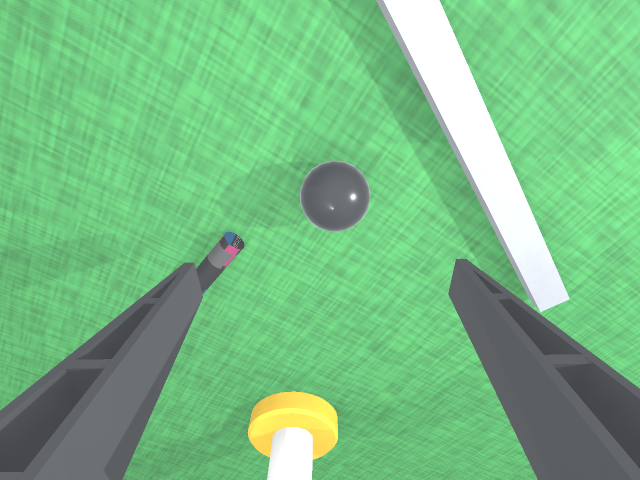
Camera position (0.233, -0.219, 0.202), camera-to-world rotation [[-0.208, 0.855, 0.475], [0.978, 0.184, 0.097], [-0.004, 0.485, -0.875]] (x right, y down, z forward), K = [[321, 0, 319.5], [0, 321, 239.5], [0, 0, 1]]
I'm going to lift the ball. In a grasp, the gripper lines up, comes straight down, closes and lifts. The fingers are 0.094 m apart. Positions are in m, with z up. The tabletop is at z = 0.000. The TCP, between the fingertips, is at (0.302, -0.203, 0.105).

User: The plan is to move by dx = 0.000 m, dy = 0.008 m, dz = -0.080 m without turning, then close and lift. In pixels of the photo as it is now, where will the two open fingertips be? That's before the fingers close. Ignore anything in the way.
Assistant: (257, 203) and (416, 200)

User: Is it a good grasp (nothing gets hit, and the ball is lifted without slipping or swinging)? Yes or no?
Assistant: Yes

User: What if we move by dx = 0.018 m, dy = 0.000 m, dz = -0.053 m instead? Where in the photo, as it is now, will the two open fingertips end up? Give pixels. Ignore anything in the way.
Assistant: (230, 248) and (403, 245)

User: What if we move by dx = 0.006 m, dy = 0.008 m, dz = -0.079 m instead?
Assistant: (256, 212) and (412, 210)

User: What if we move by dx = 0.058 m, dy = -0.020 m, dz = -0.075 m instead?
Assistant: (203, 277) and (347, 275)

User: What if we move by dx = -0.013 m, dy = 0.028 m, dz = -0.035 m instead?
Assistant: (286, 223) and (492, 220)

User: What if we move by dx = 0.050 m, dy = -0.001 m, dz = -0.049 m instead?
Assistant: (222, 298) and (384, 296)

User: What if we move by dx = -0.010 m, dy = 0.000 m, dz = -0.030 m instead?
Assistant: (222, 221) and (437, 217)

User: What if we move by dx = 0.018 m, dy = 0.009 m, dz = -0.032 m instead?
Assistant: (237, 274) and (430, 272)

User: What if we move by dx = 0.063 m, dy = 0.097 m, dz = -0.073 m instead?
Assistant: (372, 314) and (508, 312)
